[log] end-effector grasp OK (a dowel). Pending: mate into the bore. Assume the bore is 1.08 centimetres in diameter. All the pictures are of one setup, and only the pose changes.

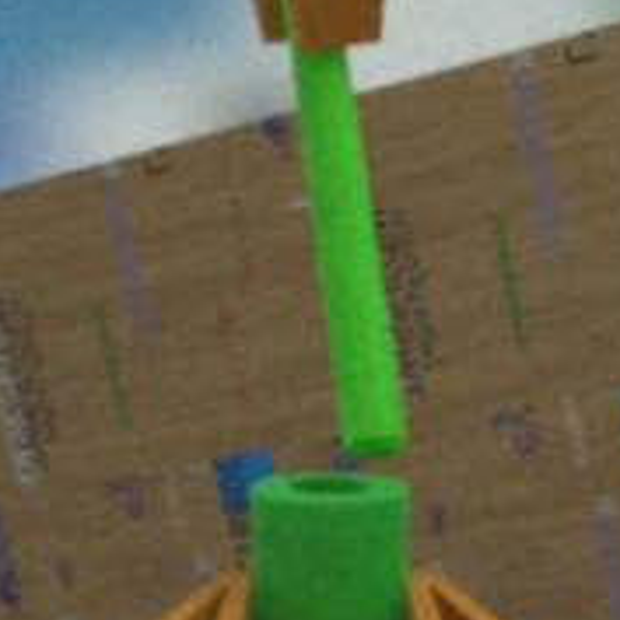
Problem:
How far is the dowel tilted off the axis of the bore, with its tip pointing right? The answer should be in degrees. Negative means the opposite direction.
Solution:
8

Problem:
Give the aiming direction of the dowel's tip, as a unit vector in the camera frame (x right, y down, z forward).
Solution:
[0.13, 0.95, -0.29]

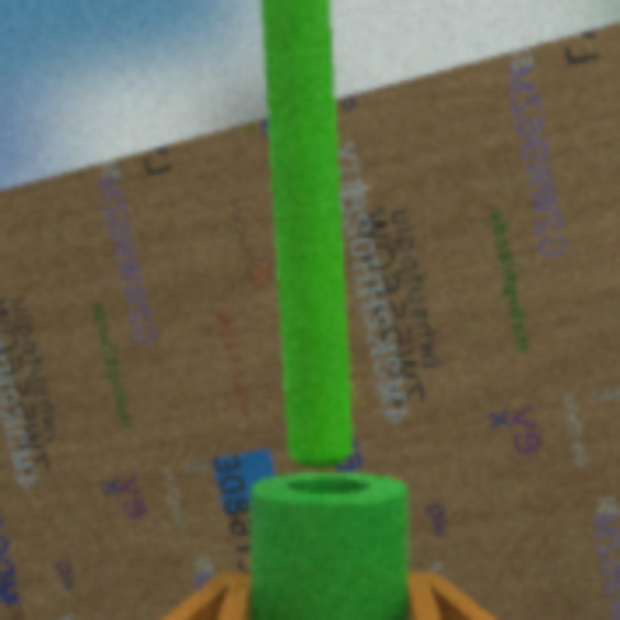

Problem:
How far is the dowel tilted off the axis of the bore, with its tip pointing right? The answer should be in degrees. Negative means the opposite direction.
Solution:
3

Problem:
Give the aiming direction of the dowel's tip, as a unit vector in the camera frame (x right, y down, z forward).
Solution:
[0.05, 0.98, 0.21]

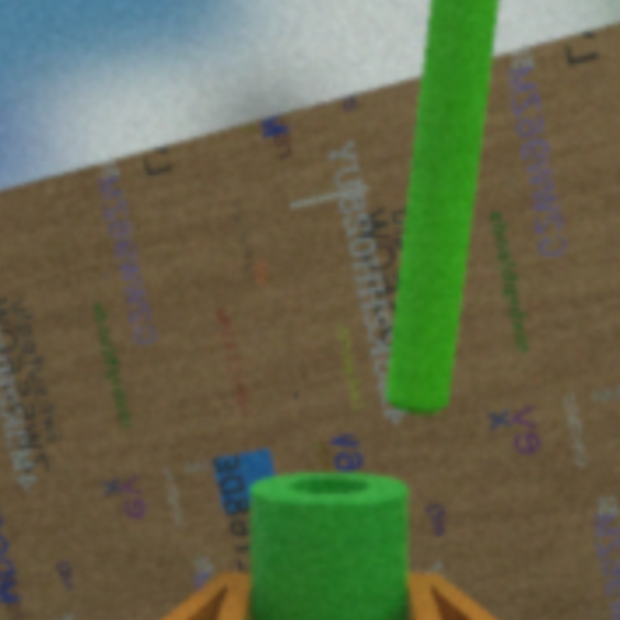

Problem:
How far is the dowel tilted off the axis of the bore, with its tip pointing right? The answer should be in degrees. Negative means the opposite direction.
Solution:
-6

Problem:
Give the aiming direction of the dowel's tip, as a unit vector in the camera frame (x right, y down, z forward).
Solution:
[-0.10, 0.96, 0.26]

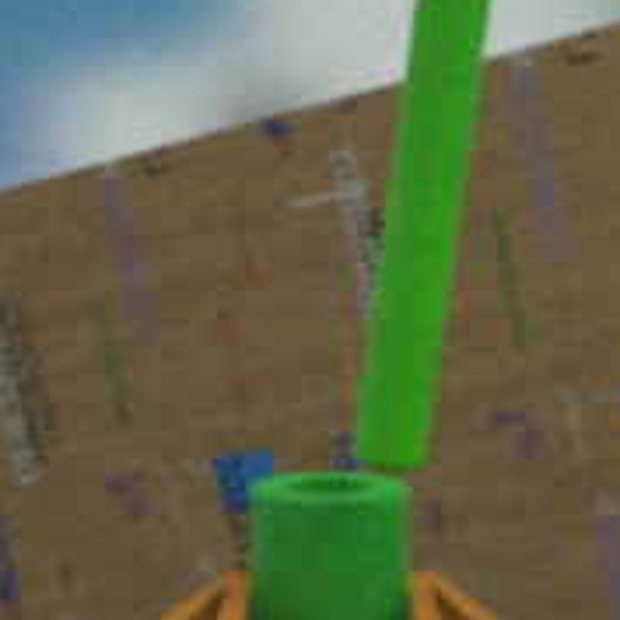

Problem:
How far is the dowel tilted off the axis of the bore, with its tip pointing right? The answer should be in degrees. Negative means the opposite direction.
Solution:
-7

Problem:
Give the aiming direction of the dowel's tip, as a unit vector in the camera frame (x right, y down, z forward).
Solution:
[-0.13, 0.98, 0.17]

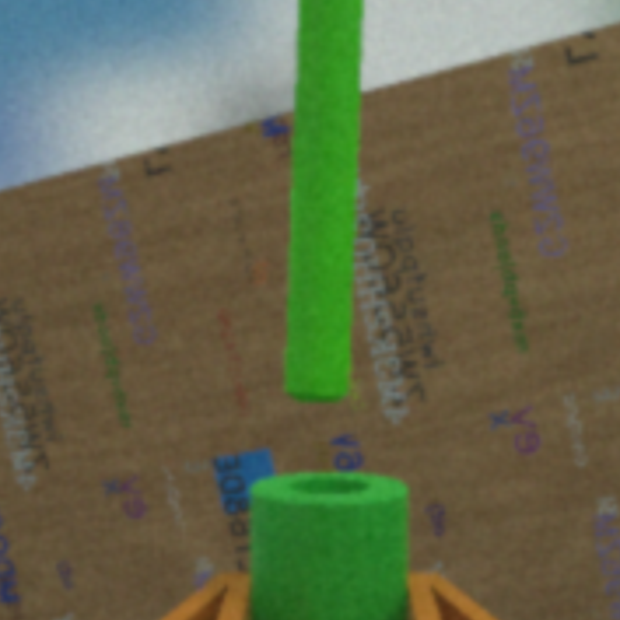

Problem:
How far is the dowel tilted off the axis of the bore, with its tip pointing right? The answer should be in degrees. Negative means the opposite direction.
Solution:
-2

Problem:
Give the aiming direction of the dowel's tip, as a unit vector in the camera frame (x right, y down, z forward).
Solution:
[-0.04, 0.99, 0.12]
